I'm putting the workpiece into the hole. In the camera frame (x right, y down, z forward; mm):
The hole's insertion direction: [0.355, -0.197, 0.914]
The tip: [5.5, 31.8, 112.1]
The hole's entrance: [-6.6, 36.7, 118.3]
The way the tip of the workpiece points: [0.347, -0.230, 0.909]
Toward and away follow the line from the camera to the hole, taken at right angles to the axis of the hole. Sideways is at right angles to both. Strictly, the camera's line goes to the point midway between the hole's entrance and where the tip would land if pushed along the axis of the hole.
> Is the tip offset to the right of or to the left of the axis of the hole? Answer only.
Right
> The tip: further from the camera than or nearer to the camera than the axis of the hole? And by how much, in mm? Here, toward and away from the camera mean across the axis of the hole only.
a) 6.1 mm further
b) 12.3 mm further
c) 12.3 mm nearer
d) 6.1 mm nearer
c
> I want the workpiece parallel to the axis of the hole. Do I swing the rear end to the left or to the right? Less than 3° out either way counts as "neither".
neither
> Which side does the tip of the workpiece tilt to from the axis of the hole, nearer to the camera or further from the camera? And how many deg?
Nearer, 1°
